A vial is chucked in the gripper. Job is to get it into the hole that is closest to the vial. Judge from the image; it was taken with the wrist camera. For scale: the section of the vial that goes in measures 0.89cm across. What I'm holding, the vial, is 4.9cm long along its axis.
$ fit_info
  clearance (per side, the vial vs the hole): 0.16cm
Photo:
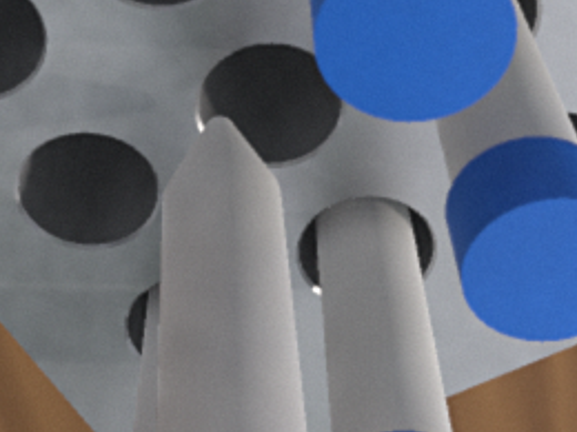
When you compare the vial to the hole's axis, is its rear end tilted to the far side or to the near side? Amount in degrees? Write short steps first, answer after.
If it were straight, the vial would be seen about 37° from end-on
It's seen about 41° from end-on
Its rear end leans 41 - 37 = 4° to the far side, so its tip points to the near side
Answer: Far side, 4°
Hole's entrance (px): (270, 107)
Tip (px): (219, 127)
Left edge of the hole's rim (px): (198, 107)
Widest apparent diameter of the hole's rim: 144 px
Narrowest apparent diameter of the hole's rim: 119 px
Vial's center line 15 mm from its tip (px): (225, 276)
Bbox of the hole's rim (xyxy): [198, 46, 341, 165]
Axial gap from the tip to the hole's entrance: 3.0 mm
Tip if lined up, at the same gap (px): (270, 129)
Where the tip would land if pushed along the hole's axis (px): (220, 104)
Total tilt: 5°
